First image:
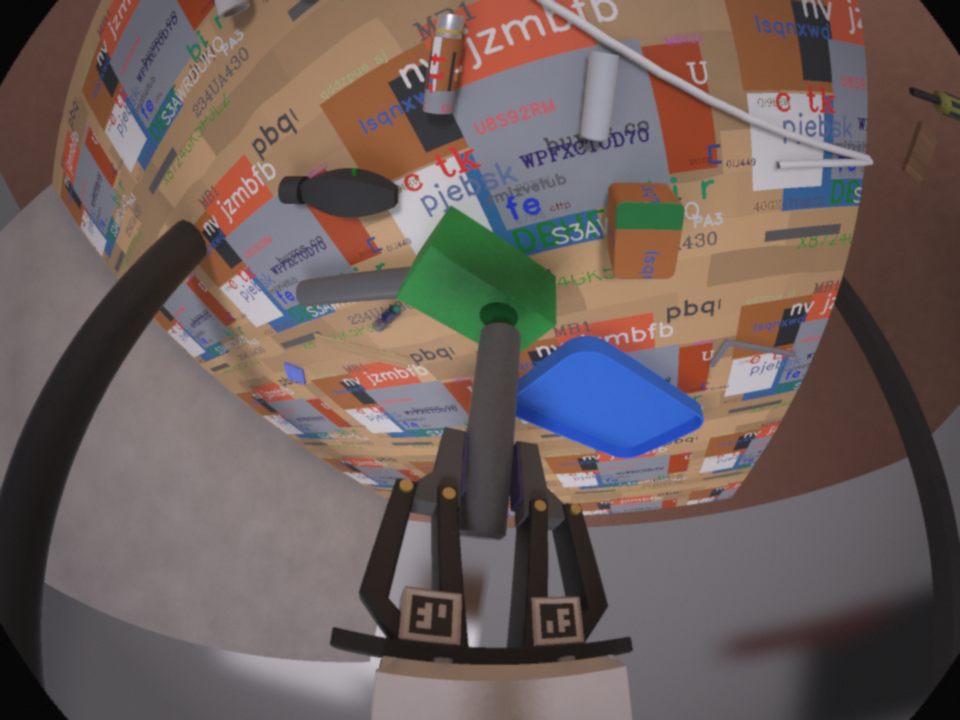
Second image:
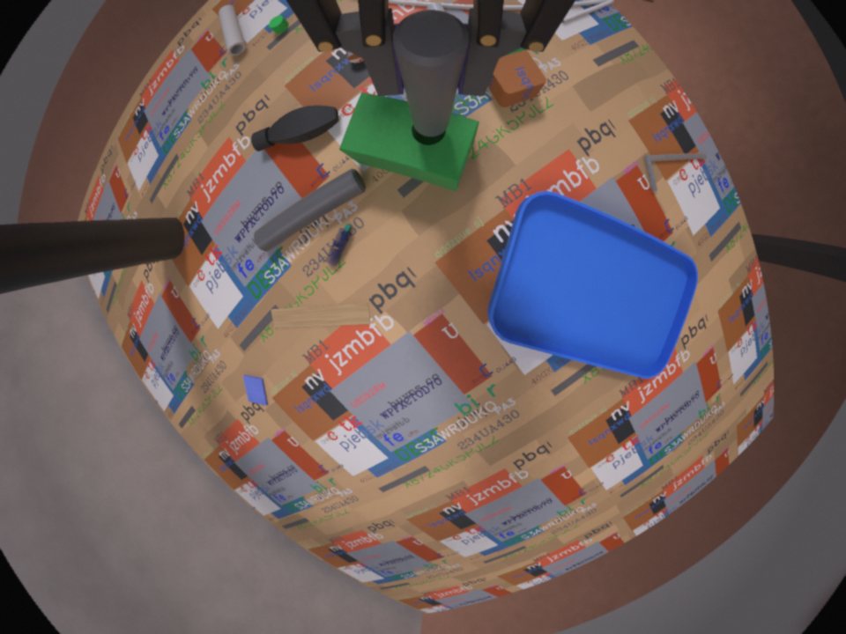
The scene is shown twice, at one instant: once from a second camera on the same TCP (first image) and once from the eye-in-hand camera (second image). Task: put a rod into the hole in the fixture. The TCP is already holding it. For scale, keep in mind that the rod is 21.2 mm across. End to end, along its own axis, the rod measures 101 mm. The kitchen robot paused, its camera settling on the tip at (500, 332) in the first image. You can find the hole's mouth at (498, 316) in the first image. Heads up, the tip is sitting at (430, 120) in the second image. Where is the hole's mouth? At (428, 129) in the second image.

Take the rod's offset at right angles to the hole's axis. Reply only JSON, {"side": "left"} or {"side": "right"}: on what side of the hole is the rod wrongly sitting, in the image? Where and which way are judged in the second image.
{"side": "right"}

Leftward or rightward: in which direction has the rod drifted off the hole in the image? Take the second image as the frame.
Rightward

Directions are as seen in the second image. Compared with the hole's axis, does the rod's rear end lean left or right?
Right

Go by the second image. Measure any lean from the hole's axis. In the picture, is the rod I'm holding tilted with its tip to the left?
Yes

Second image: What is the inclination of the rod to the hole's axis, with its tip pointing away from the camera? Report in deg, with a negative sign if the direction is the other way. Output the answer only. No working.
6.1

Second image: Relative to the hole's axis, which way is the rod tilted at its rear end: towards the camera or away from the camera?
Towards
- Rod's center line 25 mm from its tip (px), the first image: (496, 374)
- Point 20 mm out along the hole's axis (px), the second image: (426, 118)
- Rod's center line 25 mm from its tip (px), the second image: (430, 108)
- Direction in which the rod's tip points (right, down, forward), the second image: [0.00, -0.35, 0.94]
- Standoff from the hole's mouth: 13 mm
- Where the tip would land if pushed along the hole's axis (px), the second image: (432, 127)
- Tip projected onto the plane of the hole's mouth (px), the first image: (503, 316)

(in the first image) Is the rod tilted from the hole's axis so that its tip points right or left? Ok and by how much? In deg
2.6 deg left

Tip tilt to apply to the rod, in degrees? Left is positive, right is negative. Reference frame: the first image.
-2.6°
